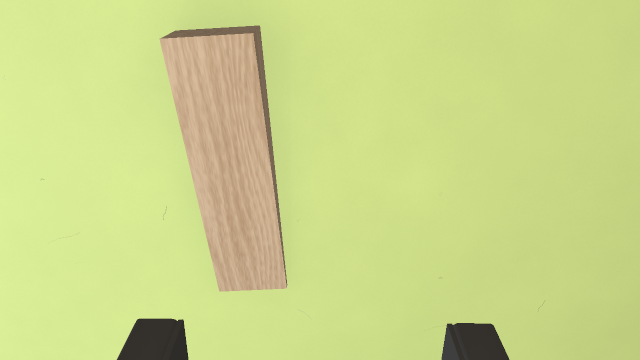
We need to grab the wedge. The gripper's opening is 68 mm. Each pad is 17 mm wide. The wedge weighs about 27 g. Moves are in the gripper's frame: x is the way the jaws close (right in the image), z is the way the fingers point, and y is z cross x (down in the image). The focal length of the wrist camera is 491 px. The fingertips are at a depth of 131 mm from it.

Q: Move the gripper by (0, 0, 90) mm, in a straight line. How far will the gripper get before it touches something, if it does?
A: About 81 mm

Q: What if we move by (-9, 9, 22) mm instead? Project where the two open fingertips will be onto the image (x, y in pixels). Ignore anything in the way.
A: (178, 315) and (395, 318)

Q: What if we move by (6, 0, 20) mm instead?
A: (224, 296) and (449, 299)

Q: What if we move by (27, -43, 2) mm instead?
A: (287, 195) and (579, 199)
